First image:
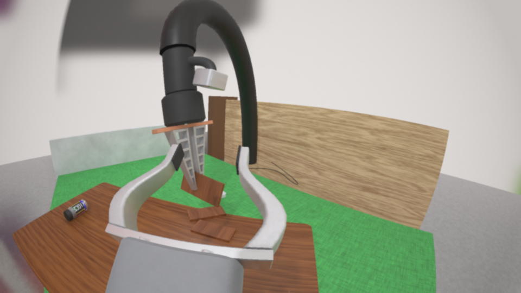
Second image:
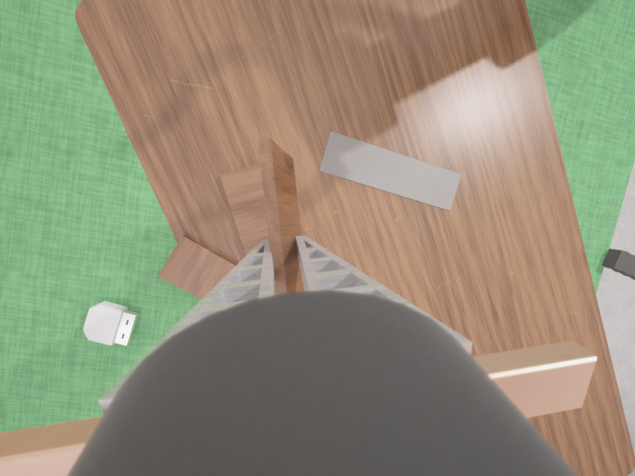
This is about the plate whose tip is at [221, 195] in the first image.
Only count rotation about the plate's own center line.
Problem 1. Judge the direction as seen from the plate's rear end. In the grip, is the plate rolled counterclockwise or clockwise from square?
Counterclockwise

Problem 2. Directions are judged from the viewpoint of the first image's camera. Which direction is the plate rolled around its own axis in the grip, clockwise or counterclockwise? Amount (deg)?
Clockwise, 17°

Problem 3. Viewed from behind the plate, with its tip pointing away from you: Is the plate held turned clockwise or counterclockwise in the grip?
Counterclockwise

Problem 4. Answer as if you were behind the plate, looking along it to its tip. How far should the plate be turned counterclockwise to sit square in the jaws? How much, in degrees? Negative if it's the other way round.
-17
